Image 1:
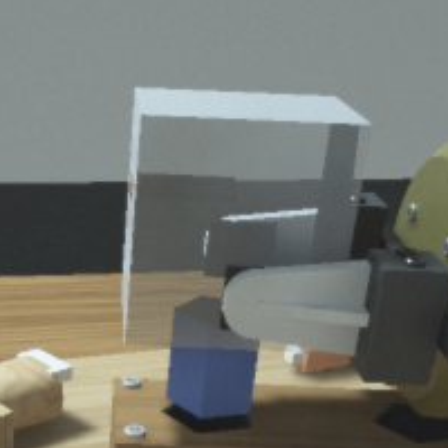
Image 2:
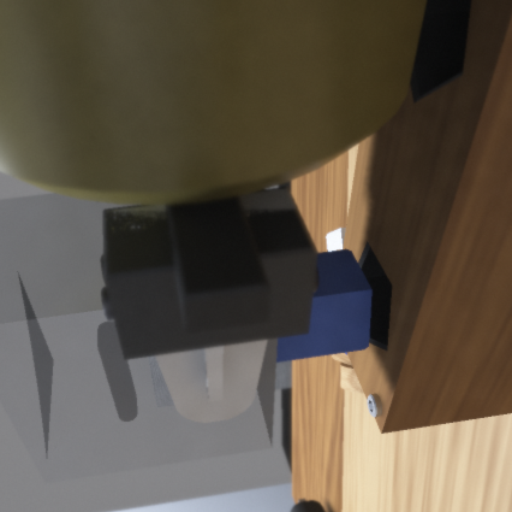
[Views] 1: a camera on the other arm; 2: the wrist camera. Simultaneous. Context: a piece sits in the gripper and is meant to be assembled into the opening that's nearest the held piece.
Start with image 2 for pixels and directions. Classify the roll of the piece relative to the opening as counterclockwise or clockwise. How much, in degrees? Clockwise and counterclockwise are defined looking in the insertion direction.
0 degrees
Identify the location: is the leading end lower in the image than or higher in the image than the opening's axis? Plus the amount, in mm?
0.0 mm
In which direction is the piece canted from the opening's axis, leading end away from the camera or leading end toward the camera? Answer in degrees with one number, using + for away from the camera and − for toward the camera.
0
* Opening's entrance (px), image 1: (208, 413)
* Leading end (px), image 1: (210, 401)
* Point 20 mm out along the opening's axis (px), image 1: (216, 351)
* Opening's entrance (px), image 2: (371, 299)
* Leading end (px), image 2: (355, 301)
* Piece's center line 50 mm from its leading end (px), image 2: (159, 329)
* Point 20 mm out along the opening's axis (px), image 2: (294, 310)
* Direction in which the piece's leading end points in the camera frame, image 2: [0.99, -0.14, 0.07]
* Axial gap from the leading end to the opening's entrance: 4.1 mm
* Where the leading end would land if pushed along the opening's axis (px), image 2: (371, 299)
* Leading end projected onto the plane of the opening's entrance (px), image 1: (208, 413)
